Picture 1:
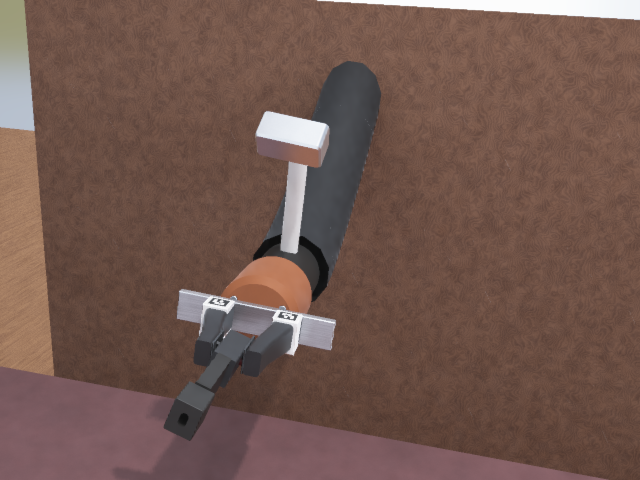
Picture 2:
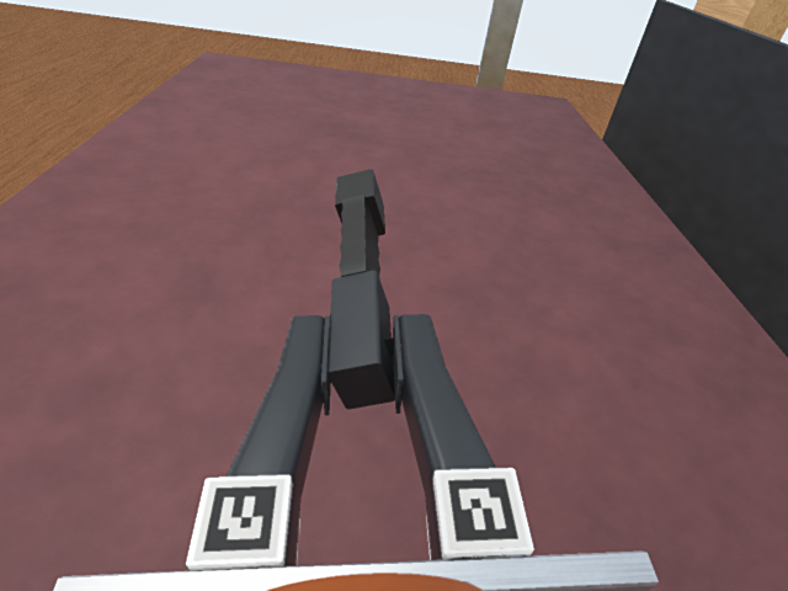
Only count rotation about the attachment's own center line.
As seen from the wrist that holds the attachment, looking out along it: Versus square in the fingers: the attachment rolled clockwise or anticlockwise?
anticlockwise
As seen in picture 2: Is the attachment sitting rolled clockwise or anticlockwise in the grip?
anticlockwise
